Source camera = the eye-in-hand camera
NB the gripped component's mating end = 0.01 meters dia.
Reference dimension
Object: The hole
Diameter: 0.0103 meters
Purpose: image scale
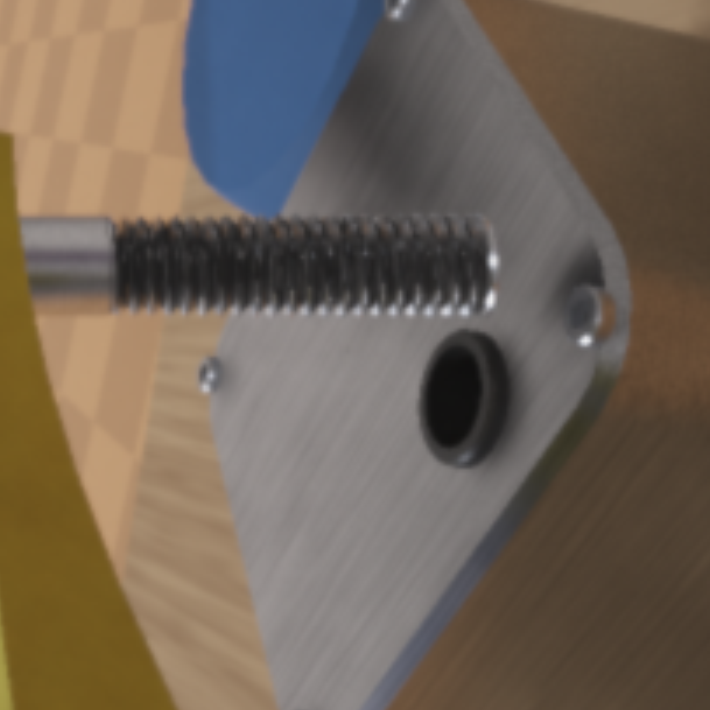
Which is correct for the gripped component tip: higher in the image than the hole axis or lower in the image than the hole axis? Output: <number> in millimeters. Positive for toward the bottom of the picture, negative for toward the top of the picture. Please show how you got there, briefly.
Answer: Tip at (483, 265), hole at (452, 396)
Gap along the axis ≈ 3.7 mm
Pushed straight in, it lands at (520, 273)
Its miss has a component of 134.2 px toward the top of the picture
Scale that way ≈ 10.4 px/mm
Offset = 134.2 / 10.4 = 12.9 mm
So: -12.9
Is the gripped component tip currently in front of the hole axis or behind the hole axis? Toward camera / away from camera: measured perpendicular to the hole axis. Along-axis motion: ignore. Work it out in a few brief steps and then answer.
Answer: Tip at (483, 265), hole at (452, 396)
Gap along the axis ≈ 3.7 mm
Pushed straight in, it lands at (520, 273)
Its miss has a component of 46.4 px toward the viewer
Scale that way ≈ 5.8 px/mm
Offset = 46.4 / 5.8 = 8.0 mm
So: In front
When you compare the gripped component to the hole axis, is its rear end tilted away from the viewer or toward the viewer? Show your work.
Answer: If it were straight, the gripped component would be seen about 60° from end-on
It's seen about 72° from end-on
Its rear end leans 72 - 60 = 12° away from the viewer, so its tip points toward the viewer
So: Away
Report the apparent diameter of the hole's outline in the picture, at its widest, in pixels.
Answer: 105 px
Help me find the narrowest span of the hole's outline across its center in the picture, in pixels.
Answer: 56 px
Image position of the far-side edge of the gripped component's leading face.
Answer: (466, 261)
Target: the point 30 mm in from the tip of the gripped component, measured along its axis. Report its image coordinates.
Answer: (156, 265)
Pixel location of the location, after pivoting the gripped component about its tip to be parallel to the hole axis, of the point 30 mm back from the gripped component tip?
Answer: (176, 199)
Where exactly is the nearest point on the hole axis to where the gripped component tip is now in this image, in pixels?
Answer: (416, 388)
